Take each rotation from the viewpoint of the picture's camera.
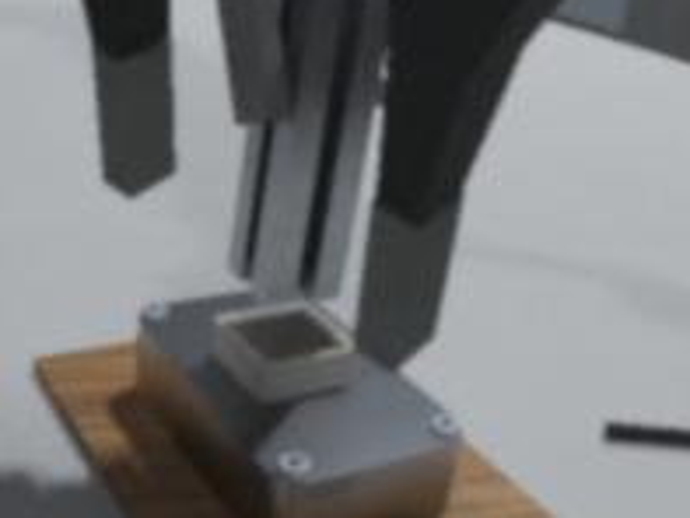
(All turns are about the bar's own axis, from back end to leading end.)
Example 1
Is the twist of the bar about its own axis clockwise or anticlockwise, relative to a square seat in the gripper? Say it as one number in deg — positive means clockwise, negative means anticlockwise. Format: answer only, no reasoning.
16
